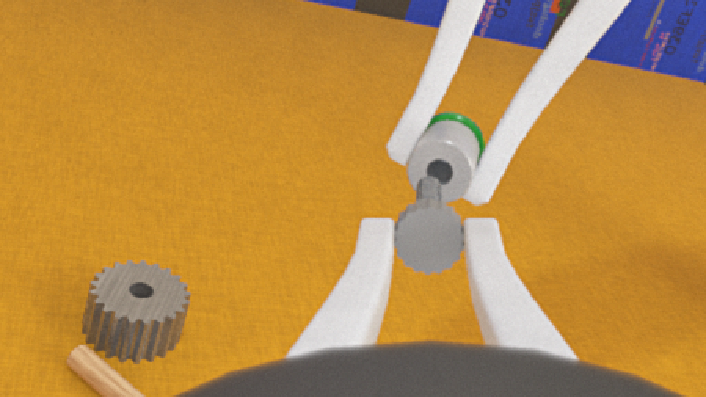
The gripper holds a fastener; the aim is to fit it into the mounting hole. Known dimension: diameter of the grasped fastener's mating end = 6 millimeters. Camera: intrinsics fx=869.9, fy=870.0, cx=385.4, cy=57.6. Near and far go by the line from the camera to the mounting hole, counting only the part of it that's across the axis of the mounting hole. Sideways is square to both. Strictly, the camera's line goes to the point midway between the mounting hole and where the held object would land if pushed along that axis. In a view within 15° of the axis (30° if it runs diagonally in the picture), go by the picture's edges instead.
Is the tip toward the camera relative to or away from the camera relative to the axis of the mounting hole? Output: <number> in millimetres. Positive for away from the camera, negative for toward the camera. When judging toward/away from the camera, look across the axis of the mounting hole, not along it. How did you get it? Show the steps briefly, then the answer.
Tip at (428, 187), mounting hole at (439, 172)
Gap along the axis ≈ 1.1 mm
Pushed straight in, it lands at (429, 186)
Its miss has a component of 16.9 px away from the camera
Scale that way ≈ 3.98 px/mm
Offset = 16.9 / 3.98 = 4.2 mm
Final answer: +4.2
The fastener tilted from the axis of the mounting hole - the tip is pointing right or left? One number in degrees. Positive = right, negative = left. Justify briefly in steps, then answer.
Tip at (428, 187)
30 mm back along its center line: (429, 233)
If it were straight, that would be at (410, 231)
The difference has a component of 18.5 px right
At about 4.89 px/mm, that's 18.5 / 4.89 = 3.8 mm
Its rear end leans asin(3.8 / 30) = 7° that way, so its tip points left
Final answer: -7
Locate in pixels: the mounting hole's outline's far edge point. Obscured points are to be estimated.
(434, 184)
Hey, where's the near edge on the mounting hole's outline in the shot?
(444, 160)
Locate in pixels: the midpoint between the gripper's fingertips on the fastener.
(429, 229)
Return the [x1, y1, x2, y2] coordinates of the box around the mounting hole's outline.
[426, 159, 453, 185]
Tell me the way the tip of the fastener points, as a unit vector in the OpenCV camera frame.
[0.05, -0.17, 0.98]
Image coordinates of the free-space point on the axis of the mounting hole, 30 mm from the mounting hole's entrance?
(423, 213)
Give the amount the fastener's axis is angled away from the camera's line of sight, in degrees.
18 deg
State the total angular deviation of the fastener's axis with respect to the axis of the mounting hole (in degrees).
8 deg
